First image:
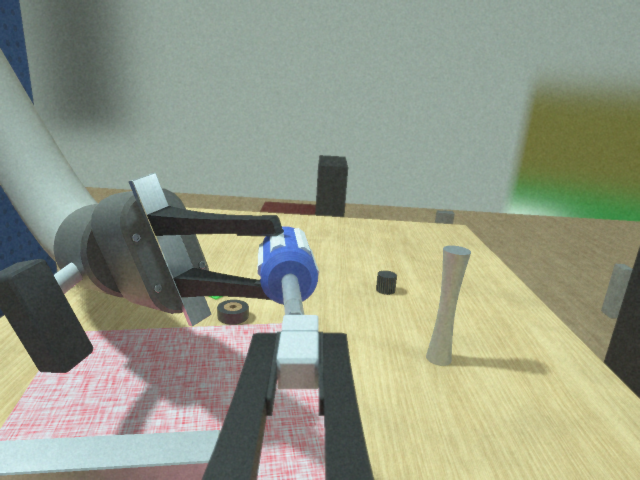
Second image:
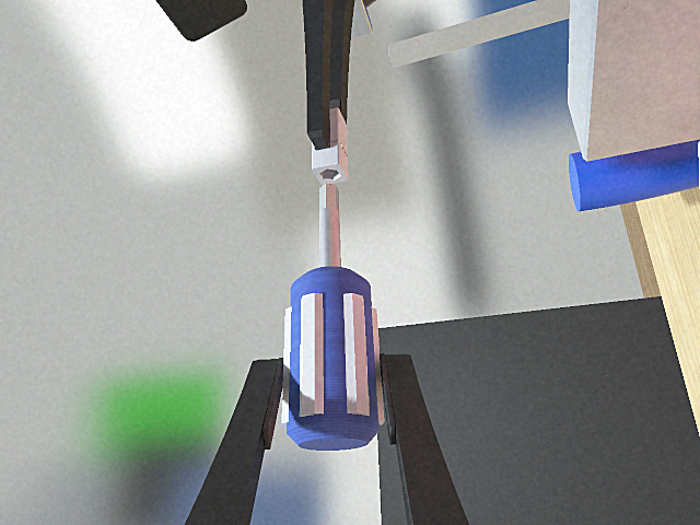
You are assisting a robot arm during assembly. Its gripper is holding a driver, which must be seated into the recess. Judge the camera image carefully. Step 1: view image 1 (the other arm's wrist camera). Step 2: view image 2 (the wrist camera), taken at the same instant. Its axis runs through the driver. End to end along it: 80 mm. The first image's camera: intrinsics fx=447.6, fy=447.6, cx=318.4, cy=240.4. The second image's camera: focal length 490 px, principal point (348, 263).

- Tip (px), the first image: (295, 319)
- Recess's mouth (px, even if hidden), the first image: (301, 329)
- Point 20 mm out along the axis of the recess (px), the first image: (303, 300)
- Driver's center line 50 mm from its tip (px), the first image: (287, 268)
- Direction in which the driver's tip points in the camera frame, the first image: [0.12, 0.28, -0.95]
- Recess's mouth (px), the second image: (330, 174)
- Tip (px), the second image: (329, 188)
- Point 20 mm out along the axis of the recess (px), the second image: (330, 227)
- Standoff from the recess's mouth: 6.6 mm
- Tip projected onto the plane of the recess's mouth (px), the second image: (328, 171)
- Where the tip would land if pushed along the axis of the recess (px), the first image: (294, 329)
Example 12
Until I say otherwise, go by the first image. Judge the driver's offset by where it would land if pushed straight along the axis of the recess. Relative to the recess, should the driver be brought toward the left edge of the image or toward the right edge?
It should be brought toward the right edge.
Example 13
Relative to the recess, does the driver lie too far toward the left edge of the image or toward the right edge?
It lies too far toward the left edge.
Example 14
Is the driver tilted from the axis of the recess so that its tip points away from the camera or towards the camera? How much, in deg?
Towards, 3 degrees
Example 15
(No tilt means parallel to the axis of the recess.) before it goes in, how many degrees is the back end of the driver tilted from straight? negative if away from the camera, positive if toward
-3°
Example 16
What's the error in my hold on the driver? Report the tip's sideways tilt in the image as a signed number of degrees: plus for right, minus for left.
6°
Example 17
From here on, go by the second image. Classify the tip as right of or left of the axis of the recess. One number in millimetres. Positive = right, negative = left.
-0.5
